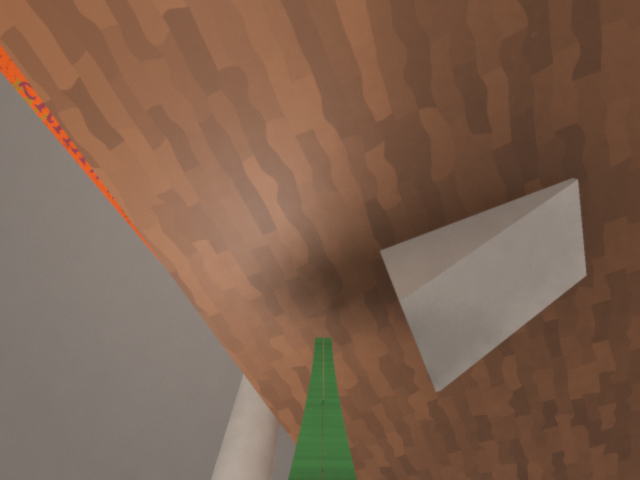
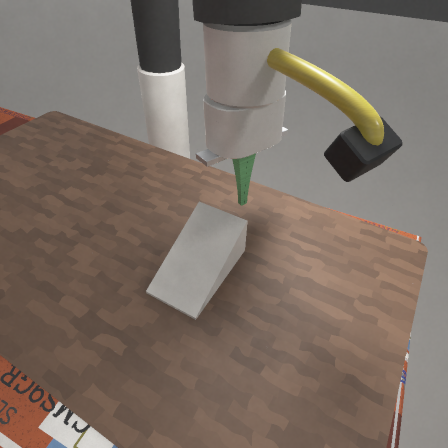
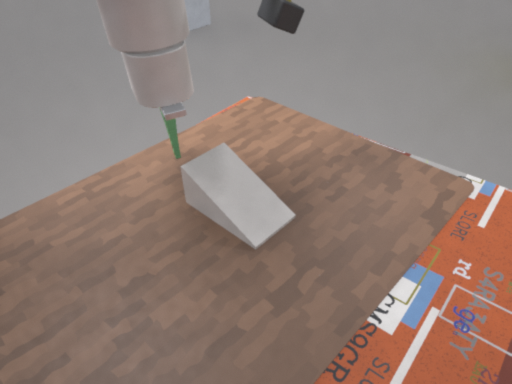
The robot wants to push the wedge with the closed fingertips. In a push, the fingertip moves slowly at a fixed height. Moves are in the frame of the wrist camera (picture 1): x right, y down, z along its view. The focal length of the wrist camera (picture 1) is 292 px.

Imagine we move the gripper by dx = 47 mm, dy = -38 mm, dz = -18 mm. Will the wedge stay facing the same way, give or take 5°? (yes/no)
no

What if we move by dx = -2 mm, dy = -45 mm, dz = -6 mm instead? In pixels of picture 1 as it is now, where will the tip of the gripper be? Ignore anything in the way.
(320, 253)

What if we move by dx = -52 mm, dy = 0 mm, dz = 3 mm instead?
(223, 338)

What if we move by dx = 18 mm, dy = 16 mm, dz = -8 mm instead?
(361, 378)

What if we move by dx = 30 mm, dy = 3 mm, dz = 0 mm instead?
(382, 346)
